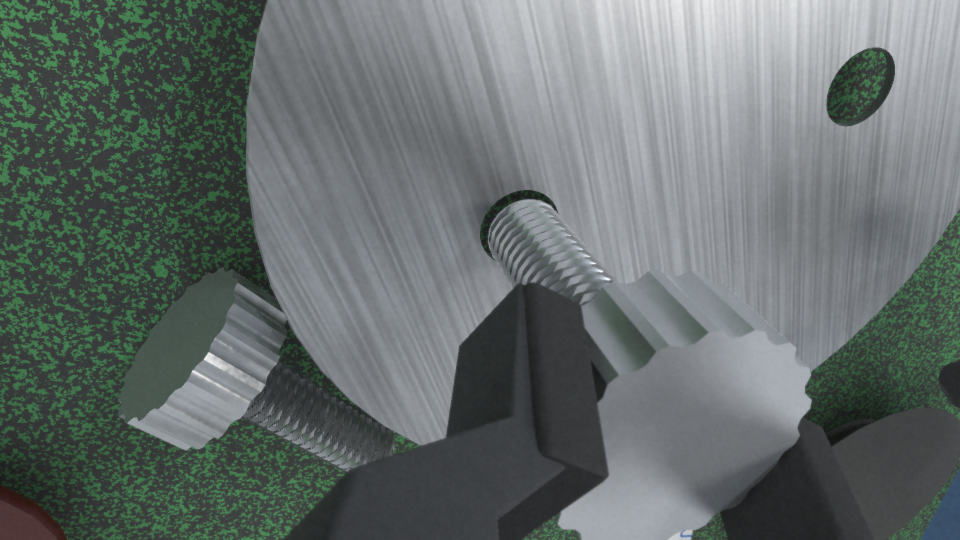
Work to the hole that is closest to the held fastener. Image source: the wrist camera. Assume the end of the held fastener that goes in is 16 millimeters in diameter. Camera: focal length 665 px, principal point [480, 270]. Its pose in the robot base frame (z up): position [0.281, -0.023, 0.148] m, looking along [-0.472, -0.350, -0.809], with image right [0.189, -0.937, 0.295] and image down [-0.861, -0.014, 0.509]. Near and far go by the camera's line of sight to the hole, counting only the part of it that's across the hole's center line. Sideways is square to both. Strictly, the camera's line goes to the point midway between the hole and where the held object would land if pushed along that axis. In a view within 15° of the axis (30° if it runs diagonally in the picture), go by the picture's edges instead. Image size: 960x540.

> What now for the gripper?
It's lined up and straight, so slide it straight in.

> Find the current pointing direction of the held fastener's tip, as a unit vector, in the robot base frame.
[0.00, -0.01, -1.00]

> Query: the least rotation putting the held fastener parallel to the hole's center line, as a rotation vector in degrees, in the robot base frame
[0, 0, 0]

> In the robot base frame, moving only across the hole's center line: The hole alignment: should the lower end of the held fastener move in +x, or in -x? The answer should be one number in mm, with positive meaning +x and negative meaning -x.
-0.1

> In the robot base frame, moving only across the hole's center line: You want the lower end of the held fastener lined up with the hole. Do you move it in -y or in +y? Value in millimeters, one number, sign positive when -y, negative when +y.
0.1
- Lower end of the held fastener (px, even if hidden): [522, 232]
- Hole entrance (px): [520, 228]
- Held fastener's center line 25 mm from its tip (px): [571, 297]
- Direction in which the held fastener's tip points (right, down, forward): [-0.29, -0.51, 0.81]
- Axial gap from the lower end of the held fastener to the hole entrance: 1.8 mm
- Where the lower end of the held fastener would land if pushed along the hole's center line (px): [519, 228]
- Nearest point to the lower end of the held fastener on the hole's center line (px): [523, 232]
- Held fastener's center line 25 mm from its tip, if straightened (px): [571, 298]
